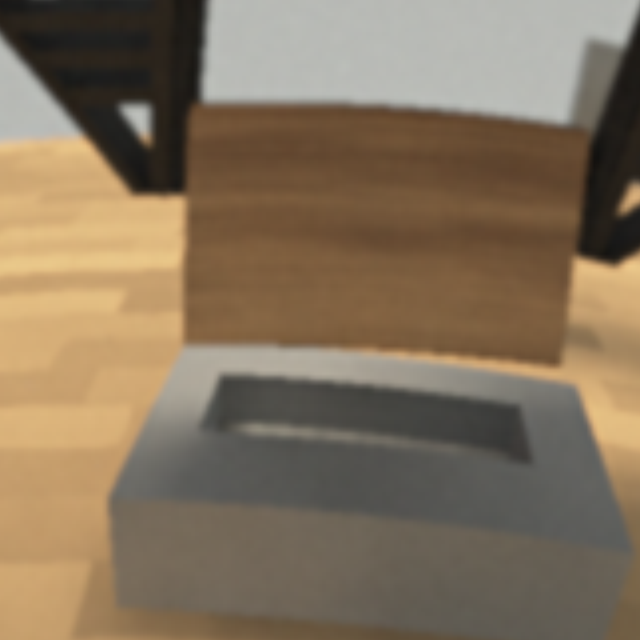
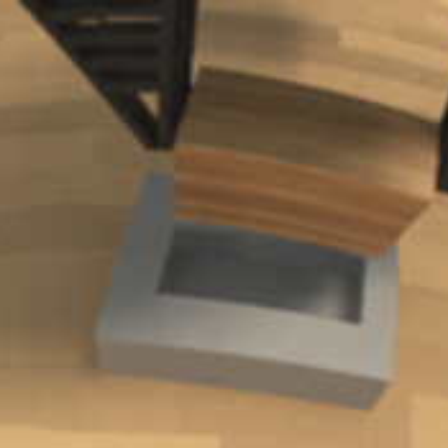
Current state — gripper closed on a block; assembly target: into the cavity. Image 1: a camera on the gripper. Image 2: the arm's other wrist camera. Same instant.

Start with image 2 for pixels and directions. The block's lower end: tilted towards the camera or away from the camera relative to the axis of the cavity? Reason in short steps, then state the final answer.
If it were straight, the block would be seen about 45° from end-on
It's seen about 29° from end-on
Its tail end leans 45 - 29 = 16° towards the camera, so its lower end points away from the camera
Final answer: Away
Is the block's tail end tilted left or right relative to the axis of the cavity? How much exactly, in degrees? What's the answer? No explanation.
4° right
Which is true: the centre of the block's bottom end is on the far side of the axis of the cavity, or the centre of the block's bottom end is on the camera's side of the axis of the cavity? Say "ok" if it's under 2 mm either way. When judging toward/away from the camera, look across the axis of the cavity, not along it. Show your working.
Image 2: lower end at (285, 199), cavity at (265, 272)
Image 1: lower end at (372, 343), cavity at (369, 412)
Let g be the gap along the axis, d the offset away from image 2's camera, and s the offset to the right in image 2
s ≈ 0.4 mm
In image 2 it looks 13.6 mm out along the axis: 0.61 g + 0.79 d = 13.6
In image 1 it looks 7.1 mm out along the axis: 0.91 g - 0.43 d + 0.01 s = 7.1
Solving: g = 11.7 mm, d = 8.2 mm
Final answer: Far side
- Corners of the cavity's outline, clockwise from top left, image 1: (220, 372), (520, 405), (533, 465), (197, 430)
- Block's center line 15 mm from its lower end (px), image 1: (383, 200)
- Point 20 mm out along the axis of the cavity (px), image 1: (391, 248)
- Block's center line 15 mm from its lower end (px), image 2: (303, 156)
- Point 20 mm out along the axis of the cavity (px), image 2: (283, 198)
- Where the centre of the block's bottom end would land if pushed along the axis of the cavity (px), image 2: (275, 240)
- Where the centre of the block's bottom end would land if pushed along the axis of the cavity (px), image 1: (359, 442)
